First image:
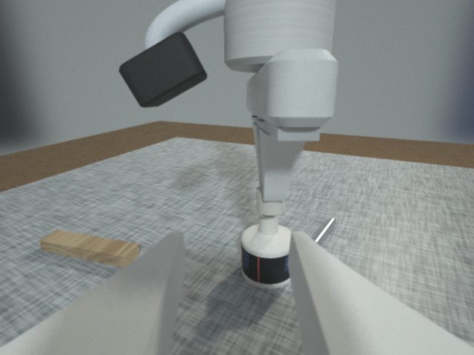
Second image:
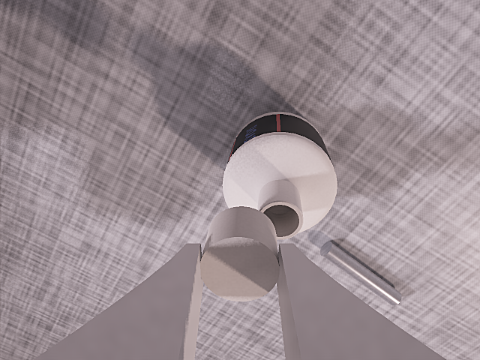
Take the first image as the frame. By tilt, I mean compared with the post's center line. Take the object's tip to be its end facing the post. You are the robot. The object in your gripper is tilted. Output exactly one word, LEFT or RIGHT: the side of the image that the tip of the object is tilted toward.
RIGHT
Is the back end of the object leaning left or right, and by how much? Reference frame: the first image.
Left, 3°
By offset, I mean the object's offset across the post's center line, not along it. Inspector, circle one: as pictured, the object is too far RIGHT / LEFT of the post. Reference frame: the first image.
Right
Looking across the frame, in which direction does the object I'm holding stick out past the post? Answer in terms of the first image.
To the right.
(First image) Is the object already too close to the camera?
Yes
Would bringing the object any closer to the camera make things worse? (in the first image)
Yes
